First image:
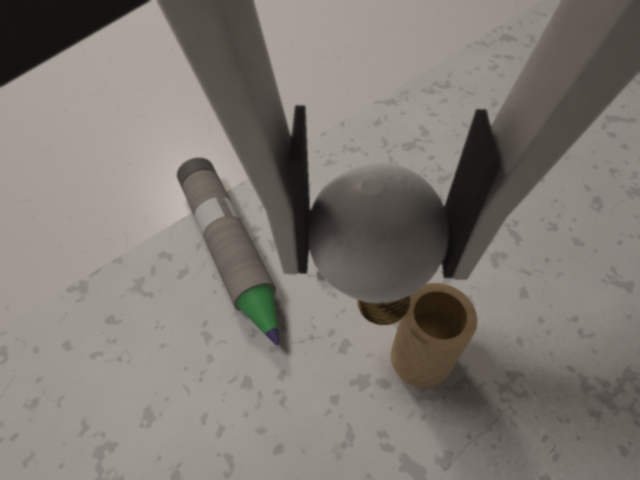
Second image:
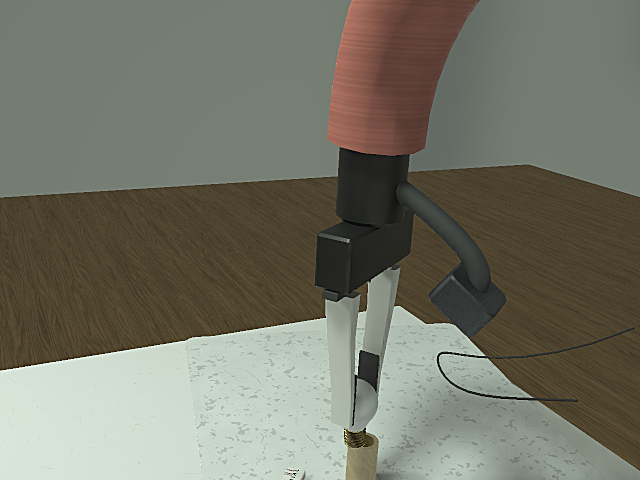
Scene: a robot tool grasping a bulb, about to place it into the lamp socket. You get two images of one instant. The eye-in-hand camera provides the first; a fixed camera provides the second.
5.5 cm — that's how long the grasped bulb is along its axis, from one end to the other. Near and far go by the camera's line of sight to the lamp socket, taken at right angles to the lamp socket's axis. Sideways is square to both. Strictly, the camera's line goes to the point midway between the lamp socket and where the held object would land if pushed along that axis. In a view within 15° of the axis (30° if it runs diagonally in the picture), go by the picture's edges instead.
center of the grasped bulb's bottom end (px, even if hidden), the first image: (383, 302)
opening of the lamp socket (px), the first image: (440, 314)
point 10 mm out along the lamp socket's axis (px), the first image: (446, 300)
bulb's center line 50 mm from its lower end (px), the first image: (373, 201)
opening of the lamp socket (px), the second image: (363, 440)
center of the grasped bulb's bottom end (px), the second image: (354, 441)
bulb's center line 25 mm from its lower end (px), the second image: (354, 416)
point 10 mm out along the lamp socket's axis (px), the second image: (364, 429)
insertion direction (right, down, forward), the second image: [-0.05, 0.95, 0.31]
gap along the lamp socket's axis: 10.6 mm
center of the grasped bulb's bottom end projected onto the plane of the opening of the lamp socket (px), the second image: (354, 453)
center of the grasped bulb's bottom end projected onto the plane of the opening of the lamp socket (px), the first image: (380, 317)
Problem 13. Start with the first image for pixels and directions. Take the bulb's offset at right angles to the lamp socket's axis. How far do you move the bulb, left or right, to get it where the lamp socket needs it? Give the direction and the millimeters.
18.3 mm right
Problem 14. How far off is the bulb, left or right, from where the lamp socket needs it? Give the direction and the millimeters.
18.3 mm left
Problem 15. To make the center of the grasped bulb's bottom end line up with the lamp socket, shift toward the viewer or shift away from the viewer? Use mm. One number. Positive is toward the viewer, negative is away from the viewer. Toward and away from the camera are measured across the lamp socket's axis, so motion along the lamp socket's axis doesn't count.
-8.6
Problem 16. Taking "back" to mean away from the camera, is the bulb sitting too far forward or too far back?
too far forward
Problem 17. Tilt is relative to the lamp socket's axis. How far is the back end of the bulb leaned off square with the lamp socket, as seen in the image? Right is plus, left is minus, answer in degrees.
-8°
